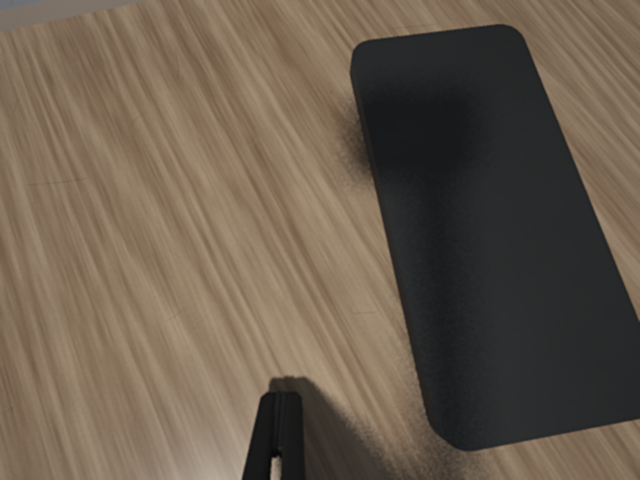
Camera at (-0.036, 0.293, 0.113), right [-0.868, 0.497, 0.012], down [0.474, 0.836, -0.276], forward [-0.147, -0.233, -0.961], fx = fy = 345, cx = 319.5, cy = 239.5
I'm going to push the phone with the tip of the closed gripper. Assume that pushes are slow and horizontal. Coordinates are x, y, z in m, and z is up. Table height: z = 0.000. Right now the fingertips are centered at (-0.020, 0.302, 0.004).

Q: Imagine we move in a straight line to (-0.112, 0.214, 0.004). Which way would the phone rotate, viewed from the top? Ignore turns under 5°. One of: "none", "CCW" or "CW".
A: CW

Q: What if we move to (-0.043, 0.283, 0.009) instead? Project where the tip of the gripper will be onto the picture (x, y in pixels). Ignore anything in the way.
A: (320, 297)

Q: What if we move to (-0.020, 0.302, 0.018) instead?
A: (276, 404)
